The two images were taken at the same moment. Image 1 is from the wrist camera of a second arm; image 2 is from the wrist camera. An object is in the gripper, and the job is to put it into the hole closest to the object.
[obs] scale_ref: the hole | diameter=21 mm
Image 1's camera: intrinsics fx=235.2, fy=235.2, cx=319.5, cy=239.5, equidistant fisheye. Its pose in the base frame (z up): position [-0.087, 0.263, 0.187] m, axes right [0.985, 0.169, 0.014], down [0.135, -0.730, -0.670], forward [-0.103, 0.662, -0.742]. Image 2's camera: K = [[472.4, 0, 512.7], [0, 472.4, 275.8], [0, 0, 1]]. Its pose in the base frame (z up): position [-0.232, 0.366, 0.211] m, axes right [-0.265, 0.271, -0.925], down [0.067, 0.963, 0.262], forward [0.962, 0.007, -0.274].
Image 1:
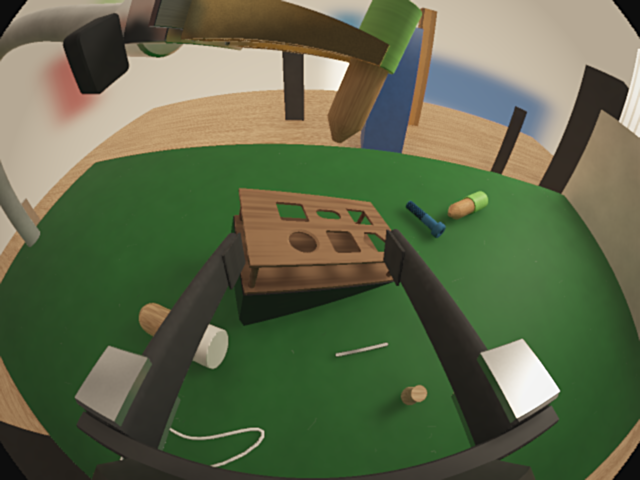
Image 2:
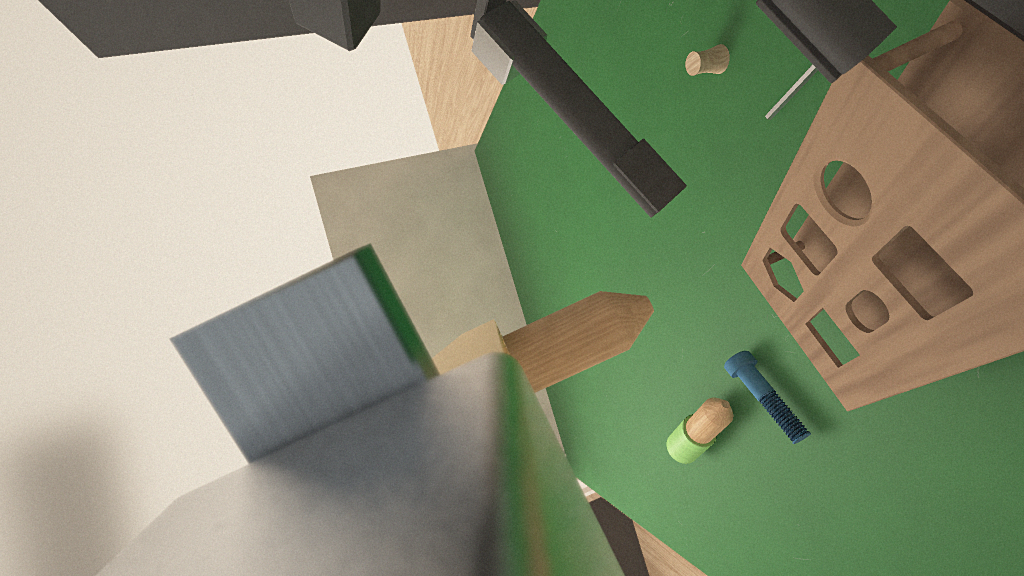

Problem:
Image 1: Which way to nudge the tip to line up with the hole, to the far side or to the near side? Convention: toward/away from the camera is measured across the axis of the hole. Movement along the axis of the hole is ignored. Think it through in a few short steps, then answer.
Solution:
Image 1: tip at (336, 141), hole at (303, 240)
Image 2: tip at (649, 303), hole at (841, 192)
Let g be the gap along the axis, d the offset away from image 1's camera, and s the offset to the right in image 1
s ≈ -4.9 mm
In image 1 it looks 58.7 mm out along the axis: 0.77 g + 0.64 d + 0.01 s = 58.7
In image 2 it looks 6.5 mm across the axis (down is positive): 0.98 d - 0.2 s = 6.5
Solving: g = 71.6 mm, d = 5.6 mm
=> Near side
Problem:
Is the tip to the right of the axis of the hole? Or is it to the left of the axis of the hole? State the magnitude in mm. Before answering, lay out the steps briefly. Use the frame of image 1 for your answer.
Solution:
Tip at (336, 141), hole at (303, 240)
Gap along the axis ≈ 72.0 mm
Pushed straight in, it lands at (298, 233)
Its miss has a component of 6.9 px left
Scale that way ≈ 1.4 px/mm
Offset = 6.9 / 1.4 = 4.9 mm
=> Left, 4.9 mm
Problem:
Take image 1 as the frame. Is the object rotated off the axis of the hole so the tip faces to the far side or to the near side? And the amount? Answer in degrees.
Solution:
0°
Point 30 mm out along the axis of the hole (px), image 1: (317, 206)
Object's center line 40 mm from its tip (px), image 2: (536, 356)
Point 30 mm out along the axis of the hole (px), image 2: (755, 232)
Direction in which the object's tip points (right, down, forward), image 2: [0.90, -0.43, -0.04]
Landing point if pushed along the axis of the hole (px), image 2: (858, 207)
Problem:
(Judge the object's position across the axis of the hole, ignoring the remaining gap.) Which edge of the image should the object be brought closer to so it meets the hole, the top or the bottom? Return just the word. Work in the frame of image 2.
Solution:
top
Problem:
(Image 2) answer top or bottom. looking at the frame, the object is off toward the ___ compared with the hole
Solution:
bottom
